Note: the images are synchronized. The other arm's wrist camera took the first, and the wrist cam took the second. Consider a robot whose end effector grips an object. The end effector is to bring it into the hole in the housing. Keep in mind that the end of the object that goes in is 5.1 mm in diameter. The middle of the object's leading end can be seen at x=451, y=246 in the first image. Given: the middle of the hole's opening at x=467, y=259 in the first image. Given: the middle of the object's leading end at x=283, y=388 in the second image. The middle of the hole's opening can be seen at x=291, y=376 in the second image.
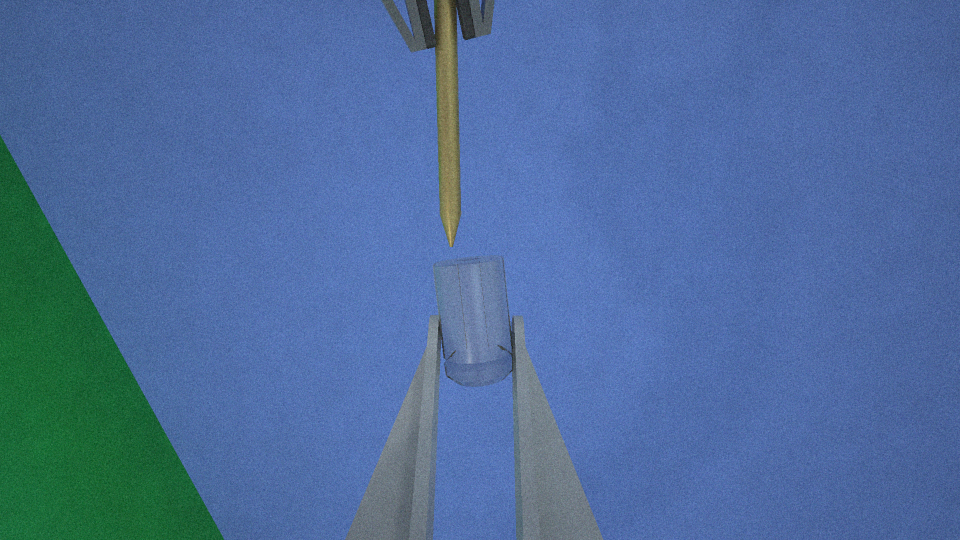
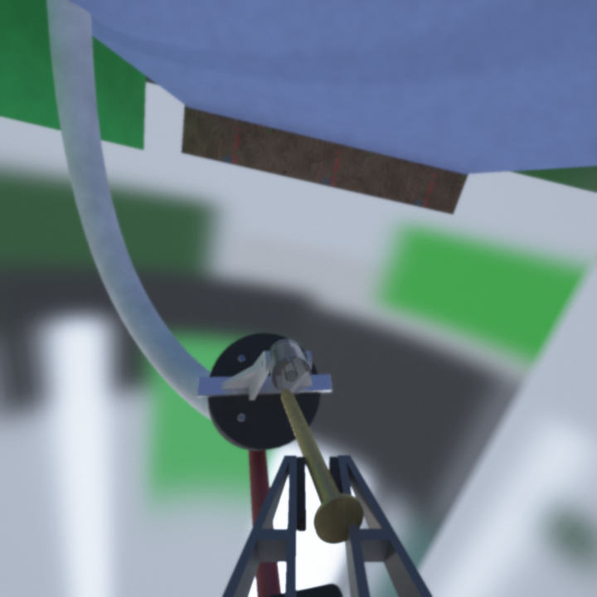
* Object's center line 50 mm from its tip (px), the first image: x=445, y=25
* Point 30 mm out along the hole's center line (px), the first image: x=454, y=136
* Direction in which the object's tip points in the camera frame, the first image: [0.02, 0.99, 0.11]
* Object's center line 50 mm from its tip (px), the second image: x=318, y=469
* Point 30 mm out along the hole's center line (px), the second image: x=302, y=410
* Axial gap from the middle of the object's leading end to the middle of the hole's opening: 4 mm
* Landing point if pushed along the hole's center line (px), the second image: x=282, y=384
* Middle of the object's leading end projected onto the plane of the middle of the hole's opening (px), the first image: x=453, y=262

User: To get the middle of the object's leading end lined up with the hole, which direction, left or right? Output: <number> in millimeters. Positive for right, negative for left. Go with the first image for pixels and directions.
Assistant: 4

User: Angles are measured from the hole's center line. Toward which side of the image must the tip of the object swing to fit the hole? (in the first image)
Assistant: Right

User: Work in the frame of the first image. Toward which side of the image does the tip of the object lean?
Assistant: Left

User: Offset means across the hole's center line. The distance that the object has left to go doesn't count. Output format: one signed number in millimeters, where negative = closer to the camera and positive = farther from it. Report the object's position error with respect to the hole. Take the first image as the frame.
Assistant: -4

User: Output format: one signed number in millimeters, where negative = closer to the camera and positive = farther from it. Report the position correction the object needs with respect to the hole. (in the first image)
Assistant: 4

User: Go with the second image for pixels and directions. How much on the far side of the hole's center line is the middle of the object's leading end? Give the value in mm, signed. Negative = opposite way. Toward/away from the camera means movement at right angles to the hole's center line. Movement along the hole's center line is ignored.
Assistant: 3

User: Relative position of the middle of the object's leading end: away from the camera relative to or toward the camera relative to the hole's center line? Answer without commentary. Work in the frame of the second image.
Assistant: Away

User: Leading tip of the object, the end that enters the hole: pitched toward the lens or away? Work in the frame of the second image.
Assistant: Toward the lens
